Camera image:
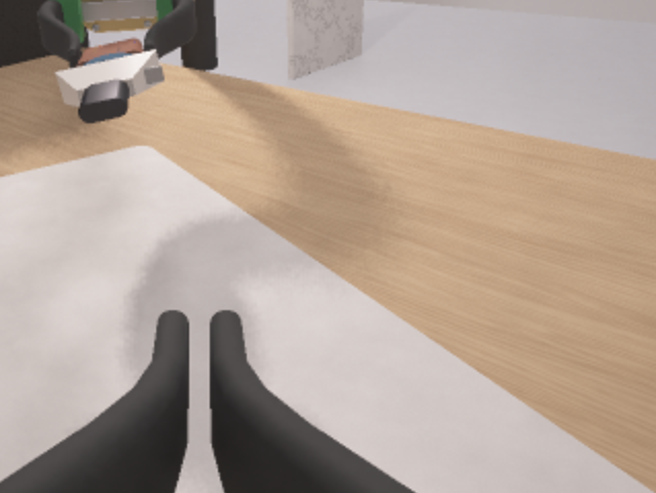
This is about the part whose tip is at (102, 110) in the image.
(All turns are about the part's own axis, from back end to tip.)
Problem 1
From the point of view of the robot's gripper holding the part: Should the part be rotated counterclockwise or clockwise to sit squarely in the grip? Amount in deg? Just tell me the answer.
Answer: Counterclockwise, 9°
